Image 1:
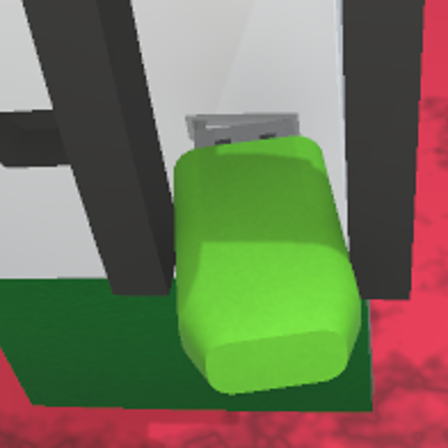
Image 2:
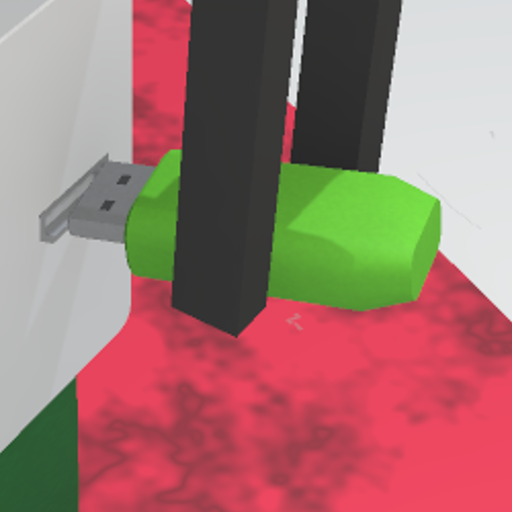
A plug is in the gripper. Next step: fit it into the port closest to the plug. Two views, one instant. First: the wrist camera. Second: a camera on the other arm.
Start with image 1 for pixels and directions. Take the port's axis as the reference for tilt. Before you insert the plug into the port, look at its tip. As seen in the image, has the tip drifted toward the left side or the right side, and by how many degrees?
The left side, 10 degrees
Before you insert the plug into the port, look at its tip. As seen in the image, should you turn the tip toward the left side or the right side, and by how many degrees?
The right side, 10 degrees
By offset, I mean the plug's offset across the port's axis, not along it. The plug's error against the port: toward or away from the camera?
Toward
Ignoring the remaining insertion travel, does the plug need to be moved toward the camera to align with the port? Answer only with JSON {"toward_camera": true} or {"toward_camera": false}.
{"toward_camera": false}
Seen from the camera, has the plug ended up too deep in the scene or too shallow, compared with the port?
Too shallow
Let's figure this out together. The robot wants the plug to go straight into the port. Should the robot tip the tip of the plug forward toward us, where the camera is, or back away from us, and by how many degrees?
Forward toward us, 11 degrees.
